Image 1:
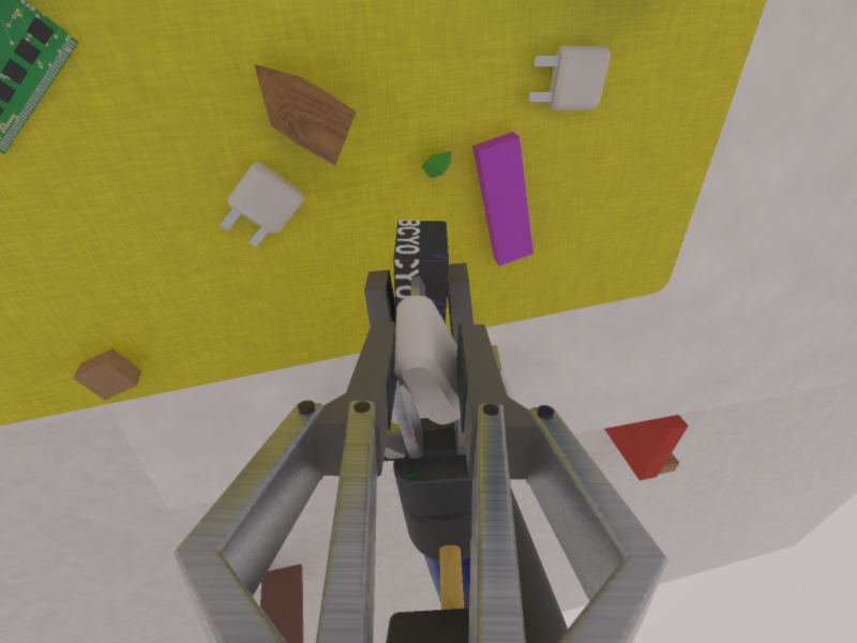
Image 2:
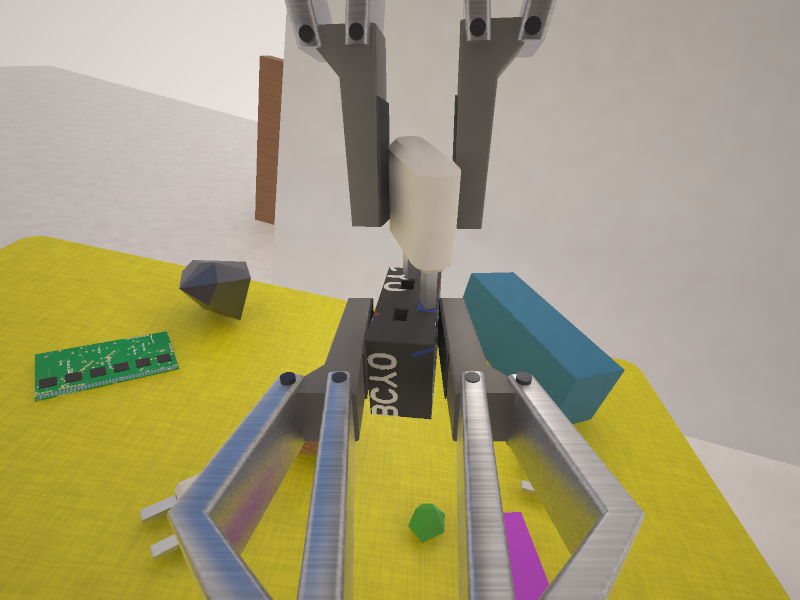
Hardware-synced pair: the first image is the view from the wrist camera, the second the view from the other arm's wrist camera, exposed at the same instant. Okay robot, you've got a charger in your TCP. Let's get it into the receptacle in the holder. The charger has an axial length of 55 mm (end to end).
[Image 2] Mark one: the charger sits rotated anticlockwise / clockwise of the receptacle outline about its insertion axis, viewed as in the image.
anticlockwise
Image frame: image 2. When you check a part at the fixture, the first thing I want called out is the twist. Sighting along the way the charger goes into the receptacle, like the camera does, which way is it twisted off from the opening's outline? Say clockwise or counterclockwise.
counterclockwise
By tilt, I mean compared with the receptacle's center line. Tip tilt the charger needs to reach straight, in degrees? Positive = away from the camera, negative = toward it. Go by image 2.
-2.6°
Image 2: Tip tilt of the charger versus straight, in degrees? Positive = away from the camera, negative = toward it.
+2.6°
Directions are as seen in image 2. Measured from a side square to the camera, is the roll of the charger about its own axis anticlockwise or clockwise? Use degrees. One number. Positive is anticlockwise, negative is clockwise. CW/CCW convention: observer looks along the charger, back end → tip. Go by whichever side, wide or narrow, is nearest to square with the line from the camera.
19.8
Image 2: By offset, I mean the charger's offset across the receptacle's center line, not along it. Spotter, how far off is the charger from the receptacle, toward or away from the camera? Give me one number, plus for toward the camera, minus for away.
-5 mm
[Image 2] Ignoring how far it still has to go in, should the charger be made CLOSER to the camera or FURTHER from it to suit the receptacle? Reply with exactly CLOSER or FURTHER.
CLOSER
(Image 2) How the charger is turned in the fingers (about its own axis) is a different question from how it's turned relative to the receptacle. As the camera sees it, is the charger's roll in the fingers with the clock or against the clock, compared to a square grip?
against the clock
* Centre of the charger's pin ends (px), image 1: (428, 299)
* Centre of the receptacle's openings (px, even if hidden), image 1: (417, 308)
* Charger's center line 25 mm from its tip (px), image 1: (429, 338)
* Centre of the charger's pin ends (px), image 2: (418, 289)
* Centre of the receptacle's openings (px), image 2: (404, 298)
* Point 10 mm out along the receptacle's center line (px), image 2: (403, 276)
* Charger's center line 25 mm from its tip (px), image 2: (419, 233)
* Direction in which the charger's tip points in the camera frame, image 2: [0.00, 0.81, 0.58]
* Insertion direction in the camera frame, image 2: [0.01, 0.84, 0.54]
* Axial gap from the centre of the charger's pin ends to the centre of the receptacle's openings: 1 mm
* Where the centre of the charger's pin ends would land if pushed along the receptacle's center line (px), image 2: (418, 291)
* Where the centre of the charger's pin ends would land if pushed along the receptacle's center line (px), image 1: (428, 298)
